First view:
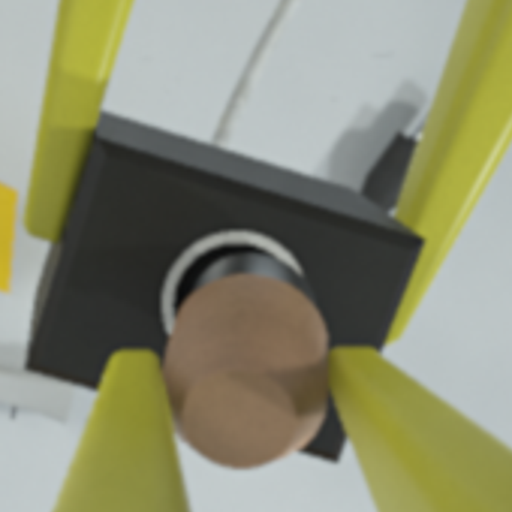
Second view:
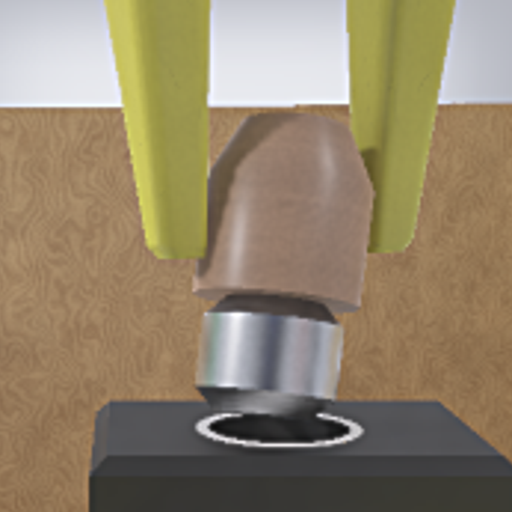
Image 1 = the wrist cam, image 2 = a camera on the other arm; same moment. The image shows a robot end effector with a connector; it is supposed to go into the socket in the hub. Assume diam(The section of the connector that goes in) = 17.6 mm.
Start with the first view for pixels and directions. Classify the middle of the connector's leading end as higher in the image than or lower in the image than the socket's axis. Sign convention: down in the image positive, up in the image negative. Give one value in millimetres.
0
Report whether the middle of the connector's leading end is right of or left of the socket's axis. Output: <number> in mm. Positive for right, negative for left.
+2
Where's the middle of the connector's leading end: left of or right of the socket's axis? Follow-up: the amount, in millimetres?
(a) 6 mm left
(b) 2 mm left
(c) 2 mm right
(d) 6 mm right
c
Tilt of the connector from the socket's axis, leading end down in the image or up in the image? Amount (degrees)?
10° up
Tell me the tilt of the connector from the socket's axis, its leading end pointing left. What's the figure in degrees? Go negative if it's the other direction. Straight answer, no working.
-10
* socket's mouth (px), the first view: (234, 303)
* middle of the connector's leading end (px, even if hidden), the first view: (253, 304)
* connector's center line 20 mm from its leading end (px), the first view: (245, 365)
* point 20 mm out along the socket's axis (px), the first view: (252, 338)
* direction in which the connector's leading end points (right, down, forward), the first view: [0.19, -0.44, 0.88]
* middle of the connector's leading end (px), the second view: (262, 415)
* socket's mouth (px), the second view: (278, 428)
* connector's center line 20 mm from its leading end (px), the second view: (281, 251)
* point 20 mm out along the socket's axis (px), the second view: (285, 264)
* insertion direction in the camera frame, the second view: [0.00, 0.95, 0.32]
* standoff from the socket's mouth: 2 mm
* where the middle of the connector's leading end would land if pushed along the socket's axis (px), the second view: (261, 429)
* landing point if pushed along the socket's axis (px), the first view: (251, 301)
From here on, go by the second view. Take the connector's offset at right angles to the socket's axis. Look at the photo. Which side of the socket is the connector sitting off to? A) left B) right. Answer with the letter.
A
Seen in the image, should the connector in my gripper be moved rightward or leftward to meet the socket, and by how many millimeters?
Rightward, 2 mm
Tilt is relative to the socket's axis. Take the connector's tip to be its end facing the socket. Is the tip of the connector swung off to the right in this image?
No.
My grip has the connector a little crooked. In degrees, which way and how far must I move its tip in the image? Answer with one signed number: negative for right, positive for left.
-5°
